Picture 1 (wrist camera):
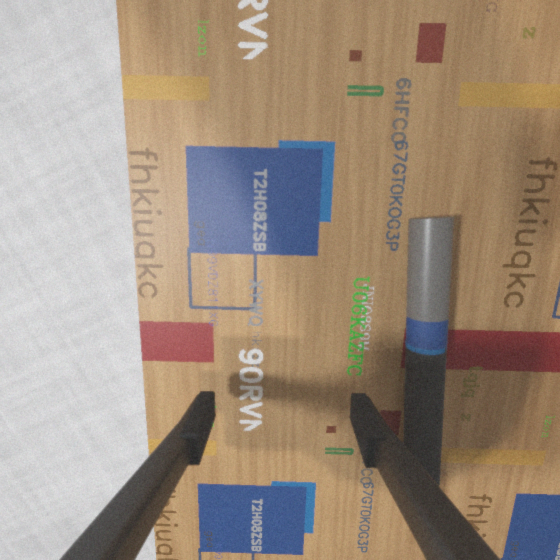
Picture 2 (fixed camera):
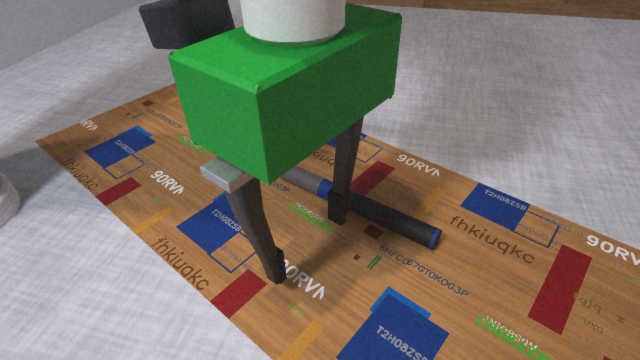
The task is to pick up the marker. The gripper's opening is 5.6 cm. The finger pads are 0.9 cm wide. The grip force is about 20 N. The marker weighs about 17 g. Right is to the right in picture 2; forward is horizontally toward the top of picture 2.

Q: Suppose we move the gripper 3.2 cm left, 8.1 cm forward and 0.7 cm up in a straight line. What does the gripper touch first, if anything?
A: Nothing
